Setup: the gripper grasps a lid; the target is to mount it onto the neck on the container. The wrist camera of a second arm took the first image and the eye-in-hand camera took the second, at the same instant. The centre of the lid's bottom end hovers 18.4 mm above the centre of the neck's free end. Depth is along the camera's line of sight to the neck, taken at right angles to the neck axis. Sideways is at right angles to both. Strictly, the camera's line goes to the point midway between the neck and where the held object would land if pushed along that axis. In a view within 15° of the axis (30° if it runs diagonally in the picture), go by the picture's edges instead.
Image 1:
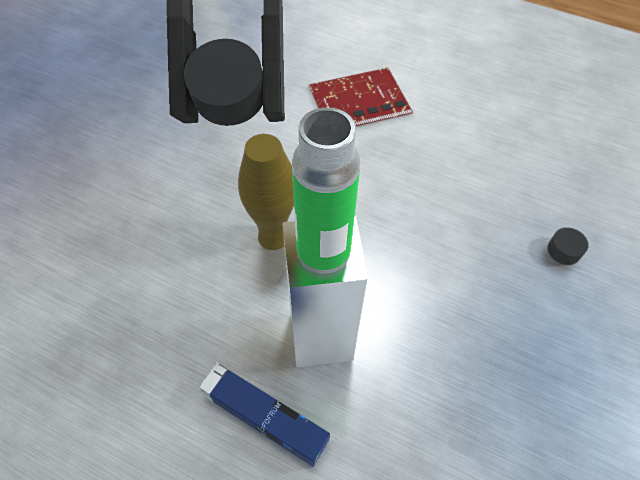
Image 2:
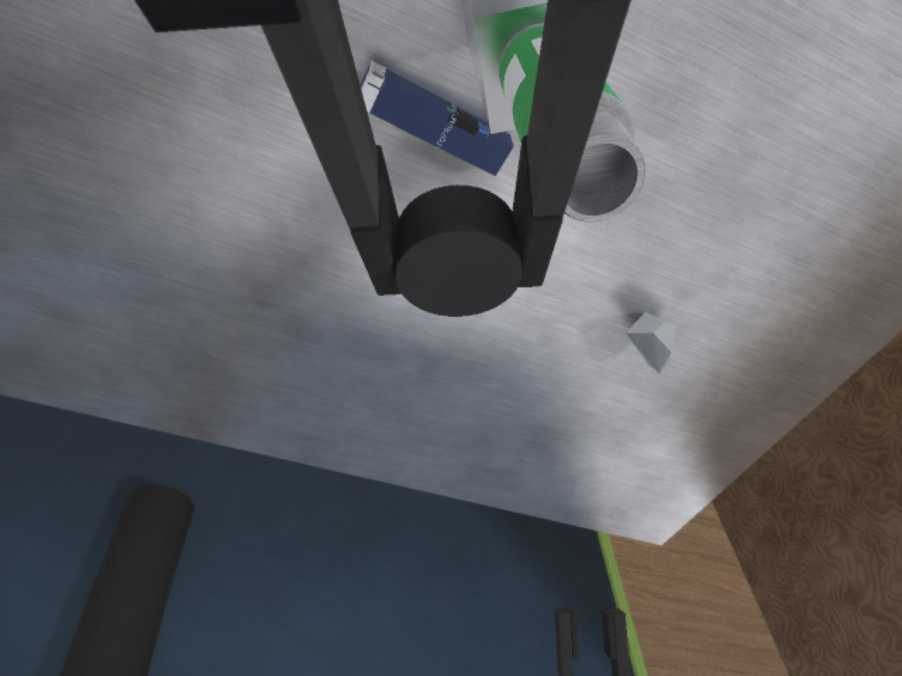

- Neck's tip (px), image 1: [327, 127]
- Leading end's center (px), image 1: [229, 93]
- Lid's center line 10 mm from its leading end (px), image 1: [224, 78]
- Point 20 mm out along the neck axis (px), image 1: [328, 89]
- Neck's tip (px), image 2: [599, 181]
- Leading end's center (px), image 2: [456, 231]
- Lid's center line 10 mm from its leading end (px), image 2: [458, 263]
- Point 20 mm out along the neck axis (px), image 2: [619, 219]
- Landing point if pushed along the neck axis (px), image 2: [452, 194]
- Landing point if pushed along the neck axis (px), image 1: [235, 128]

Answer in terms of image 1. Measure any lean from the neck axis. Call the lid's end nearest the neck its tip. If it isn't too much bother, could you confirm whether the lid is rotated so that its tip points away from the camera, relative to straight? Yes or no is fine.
Yes

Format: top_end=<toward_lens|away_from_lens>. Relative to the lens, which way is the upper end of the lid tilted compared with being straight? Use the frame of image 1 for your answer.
top_end=toward_lens

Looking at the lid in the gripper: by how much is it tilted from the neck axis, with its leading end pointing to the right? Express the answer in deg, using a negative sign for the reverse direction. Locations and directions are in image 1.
+2.7

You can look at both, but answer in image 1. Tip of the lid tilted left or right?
Right
